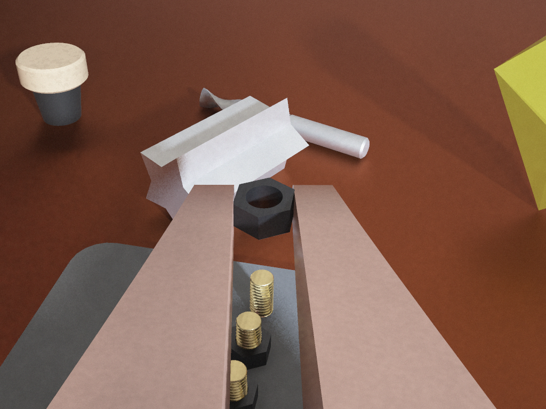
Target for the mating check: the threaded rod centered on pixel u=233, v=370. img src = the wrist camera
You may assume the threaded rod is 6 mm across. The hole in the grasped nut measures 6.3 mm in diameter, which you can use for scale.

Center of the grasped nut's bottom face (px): [264, 220]
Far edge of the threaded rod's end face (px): [233, 359]
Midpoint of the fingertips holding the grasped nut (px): [263, 195]
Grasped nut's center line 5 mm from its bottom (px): [264, 197]
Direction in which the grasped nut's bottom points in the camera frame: [0.00, 0.78, 0.62]
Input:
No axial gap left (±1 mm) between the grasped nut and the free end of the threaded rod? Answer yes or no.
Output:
No
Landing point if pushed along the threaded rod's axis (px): [261, 372]
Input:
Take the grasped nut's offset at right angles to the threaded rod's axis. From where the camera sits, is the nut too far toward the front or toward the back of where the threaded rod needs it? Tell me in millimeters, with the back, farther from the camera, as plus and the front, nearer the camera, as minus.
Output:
-1 mm
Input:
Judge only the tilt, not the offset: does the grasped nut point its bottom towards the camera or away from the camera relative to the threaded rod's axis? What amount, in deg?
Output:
Away, 1 degree
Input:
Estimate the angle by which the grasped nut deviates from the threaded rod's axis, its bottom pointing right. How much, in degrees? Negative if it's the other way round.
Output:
1
